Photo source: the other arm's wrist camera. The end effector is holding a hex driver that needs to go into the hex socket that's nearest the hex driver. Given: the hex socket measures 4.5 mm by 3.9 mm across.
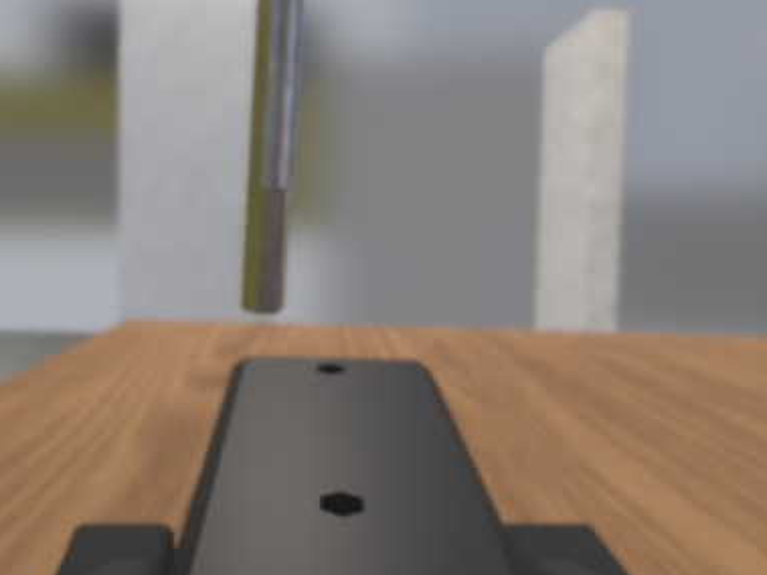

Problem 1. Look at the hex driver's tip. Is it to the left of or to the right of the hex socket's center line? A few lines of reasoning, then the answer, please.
Tip at (262, 310), hex socket at (341, 503)
Gap along the axis ≈ 18.3 mm
Pushed straight in, it lands at (261, 517)
Its miss has a component of 79.7 px to the left
Scale that way ≈ 11.52 px/mm
Offset = 79.7 / 11.52 = 6.9 mm
Answer: left

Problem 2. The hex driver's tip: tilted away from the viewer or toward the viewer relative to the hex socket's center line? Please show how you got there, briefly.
Tip at (262, 310)
20 mm back along its center line: (277, 55)
If it were straight, that would be at (263, 53)
The difference has a component of 1.2 px away from the viewer
At about 1.27 px/mm, that's 1.2 / 1.27 = 0.9 mm
Its rear end leans asin(0.9 / 20) = 3° that way, so its tip points toward the viewer
Answer: toward

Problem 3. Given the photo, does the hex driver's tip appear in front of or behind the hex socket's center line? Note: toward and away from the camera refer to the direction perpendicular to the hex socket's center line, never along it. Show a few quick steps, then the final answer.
Tip at (262, 310), hex socket at (341, 503)
Gap along the axis ≈ 18.3 mm
Pushed straight in, it lands at (261, 517)
Its miss has a component of 17.2 px toward the viewer
Scale that way ≈ 6.11 px/mm
Offset = 17.2 / 6.11 = 2.8 mm
Answer: in front

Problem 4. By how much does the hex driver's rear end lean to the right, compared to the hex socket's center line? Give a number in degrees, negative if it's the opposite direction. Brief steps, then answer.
Tip at (262, 310)
20 mm back along its center line: (277, 55)
If it were straight, that would be at (263, 53)
The difference has a component of 13.1 px to the right
At about 13.14 px/mm, that's 13.1 / 13.14 = 1.0 mm
Its rear end leans asin(1.0 / 20) = 3° that way, so its tip points to the left
Answer: 3

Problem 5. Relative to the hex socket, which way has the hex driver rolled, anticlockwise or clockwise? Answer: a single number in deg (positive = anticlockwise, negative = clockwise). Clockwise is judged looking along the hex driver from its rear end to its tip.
-12
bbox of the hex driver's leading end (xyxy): [241, 306, 283, 314]
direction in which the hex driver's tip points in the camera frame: [-0.06, 0.99, 0.15]
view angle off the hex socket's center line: 60°
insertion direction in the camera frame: [0.00, 0.98, 0.19]
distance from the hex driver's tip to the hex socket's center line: 7.5 mm
